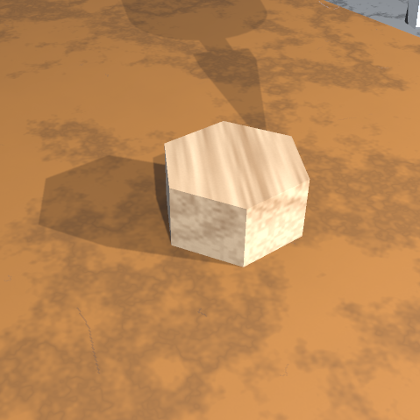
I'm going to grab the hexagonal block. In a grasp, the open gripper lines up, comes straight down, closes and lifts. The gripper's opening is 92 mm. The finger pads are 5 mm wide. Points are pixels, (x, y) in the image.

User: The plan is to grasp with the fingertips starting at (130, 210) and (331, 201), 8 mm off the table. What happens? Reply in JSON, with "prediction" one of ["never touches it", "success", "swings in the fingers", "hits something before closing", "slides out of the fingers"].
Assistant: {"prediction": "success"}
